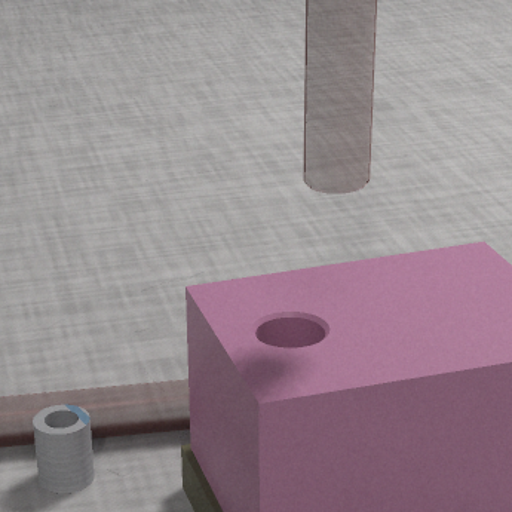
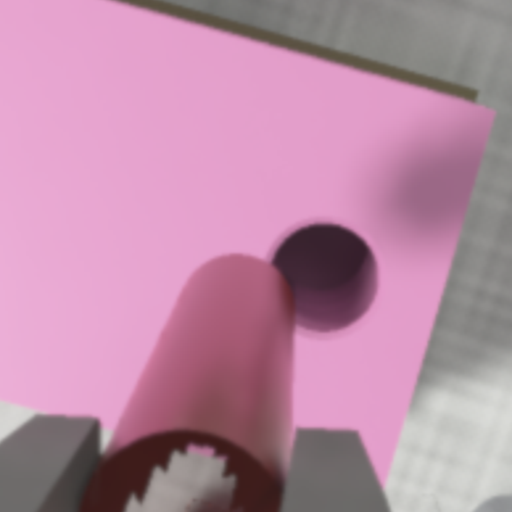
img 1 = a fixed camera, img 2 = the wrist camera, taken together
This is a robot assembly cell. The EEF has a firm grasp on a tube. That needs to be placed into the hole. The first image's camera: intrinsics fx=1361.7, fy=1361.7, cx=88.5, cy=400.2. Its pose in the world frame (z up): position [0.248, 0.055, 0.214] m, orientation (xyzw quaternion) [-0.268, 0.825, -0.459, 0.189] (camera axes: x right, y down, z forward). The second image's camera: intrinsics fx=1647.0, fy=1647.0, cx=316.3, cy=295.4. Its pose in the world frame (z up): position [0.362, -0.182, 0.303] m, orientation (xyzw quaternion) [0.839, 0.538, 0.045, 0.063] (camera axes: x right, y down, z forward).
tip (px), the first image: (336, 182)
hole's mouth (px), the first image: (290, 329)
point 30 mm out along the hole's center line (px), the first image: (291, 211)
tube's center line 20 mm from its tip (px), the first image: (338, 96)
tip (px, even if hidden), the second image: (237, 310)
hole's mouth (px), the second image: (324, 278)
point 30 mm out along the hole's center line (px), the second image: (327, 311)
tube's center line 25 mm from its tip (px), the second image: (228, 347)
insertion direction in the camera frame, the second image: [-0.01, -0.15, 0.99]
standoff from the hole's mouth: 34.4 mm
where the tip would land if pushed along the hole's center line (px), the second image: (246, 272)
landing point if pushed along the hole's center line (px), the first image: (332, 318)
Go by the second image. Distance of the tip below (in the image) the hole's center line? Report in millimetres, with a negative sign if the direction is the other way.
-0.9
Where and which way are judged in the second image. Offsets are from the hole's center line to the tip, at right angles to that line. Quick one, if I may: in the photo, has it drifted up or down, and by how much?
Up, 0.9 mm
